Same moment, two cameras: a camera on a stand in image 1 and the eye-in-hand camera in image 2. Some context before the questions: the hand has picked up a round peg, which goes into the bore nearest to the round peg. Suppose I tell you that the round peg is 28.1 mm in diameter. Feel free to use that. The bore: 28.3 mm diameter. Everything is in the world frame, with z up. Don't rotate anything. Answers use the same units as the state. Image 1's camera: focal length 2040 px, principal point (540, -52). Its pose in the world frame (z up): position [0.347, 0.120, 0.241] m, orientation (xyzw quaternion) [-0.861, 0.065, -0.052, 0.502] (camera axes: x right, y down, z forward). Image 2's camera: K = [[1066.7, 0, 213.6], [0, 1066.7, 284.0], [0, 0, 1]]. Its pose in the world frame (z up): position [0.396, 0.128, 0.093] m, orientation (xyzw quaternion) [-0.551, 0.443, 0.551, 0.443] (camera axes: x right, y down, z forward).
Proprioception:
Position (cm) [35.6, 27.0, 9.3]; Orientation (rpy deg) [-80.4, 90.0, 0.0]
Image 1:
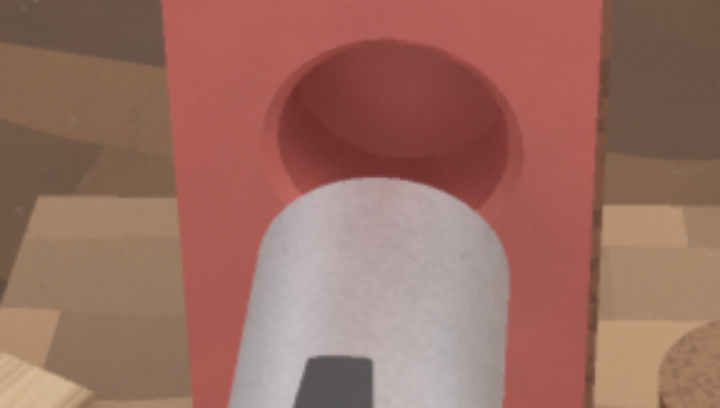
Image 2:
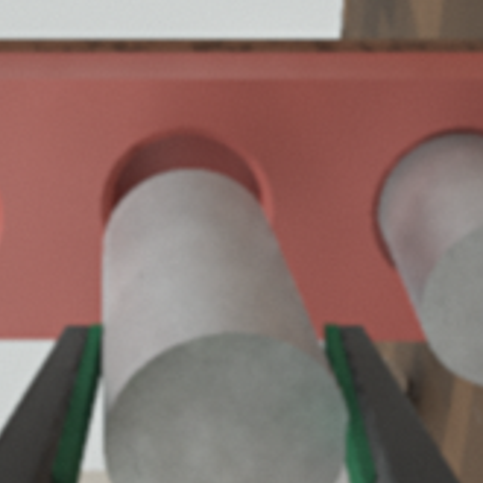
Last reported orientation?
[-80.4, 90.0, 0.0]
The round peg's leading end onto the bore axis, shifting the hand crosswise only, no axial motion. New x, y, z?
[35.5, 27.0, 9.4]
